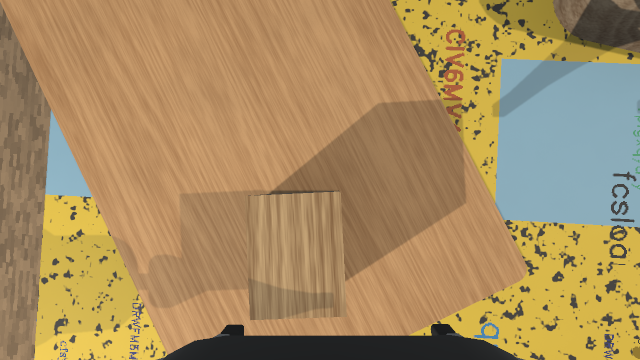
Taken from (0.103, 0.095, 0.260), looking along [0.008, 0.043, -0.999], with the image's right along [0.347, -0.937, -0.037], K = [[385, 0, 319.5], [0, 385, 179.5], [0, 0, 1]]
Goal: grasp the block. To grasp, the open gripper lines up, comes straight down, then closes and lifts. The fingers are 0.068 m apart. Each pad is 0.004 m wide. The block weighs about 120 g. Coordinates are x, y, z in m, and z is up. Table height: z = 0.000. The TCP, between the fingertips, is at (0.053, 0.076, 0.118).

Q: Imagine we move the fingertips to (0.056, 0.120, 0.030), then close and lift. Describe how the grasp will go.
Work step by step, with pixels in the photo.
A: Open fingertips: (212, 248) and (325, 247)
Their height above the table: 0.030 m
Way in: a finger hits the block at (325, 265).
Answer: A finger hits the block on the way in.

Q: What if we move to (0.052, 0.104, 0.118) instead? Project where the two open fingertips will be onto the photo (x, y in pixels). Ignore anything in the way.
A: (173, 309) and (357, 308)

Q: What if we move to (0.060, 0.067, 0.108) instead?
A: (276, 317) and (451, 316)
